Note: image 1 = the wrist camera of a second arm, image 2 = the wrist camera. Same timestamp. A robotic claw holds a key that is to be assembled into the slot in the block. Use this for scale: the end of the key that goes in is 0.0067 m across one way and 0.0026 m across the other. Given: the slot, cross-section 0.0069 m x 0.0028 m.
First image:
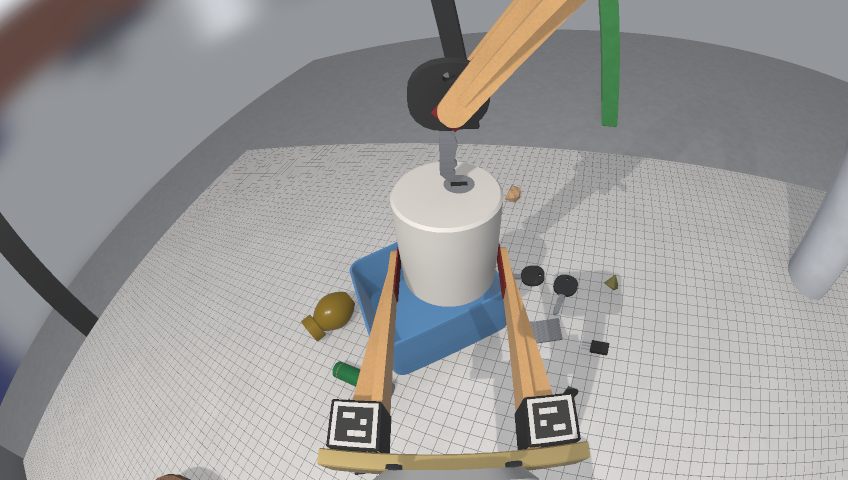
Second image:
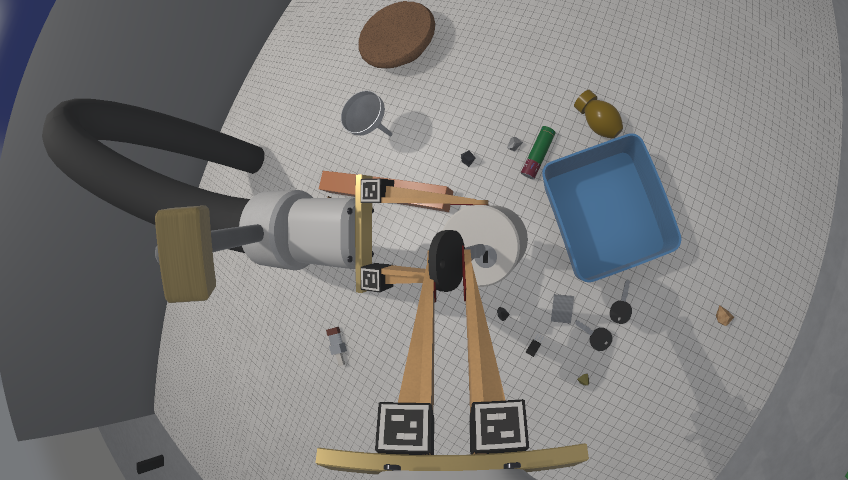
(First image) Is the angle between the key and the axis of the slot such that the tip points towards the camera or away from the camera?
Away

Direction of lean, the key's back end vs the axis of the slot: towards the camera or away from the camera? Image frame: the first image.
Towards

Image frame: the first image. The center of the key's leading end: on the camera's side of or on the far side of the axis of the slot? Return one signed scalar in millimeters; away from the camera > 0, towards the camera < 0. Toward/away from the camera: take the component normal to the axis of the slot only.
-0.7

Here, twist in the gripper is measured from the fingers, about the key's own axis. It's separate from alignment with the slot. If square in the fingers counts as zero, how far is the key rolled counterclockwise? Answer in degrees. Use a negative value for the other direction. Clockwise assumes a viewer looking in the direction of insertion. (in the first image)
0.2

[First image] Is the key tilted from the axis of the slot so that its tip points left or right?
Left

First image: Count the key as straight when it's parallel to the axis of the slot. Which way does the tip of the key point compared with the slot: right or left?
Left
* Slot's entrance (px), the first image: (459, 183)
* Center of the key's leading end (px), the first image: (448, 177)
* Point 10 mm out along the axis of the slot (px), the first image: (458, 163)
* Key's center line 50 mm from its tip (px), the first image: (448, 63)
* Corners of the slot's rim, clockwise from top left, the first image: (450, 182), (467, 181), (467, 185), (450, 186)
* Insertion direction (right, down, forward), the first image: [0.06, 0.70, 0.71]
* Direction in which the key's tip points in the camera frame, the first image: [0.03, 0.55, 0.83]
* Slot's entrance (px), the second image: (485, 256)
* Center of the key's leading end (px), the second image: (483, 249)
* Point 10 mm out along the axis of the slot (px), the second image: (481, 259)
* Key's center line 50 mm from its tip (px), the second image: (433, 265)
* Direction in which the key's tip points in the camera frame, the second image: [0.52, -0.10, 0.85]
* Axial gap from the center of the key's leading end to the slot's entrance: 3.8 mm
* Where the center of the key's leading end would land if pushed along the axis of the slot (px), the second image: (484, 248)
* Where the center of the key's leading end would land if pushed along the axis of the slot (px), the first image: (448, 185)

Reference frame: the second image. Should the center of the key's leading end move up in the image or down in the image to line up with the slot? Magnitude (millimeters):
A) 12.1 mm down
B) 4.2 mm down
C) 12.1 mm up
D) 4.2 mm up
B

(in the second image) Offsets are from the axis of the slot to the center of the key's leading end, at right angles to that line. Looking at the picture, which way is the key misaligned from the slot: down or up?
Up
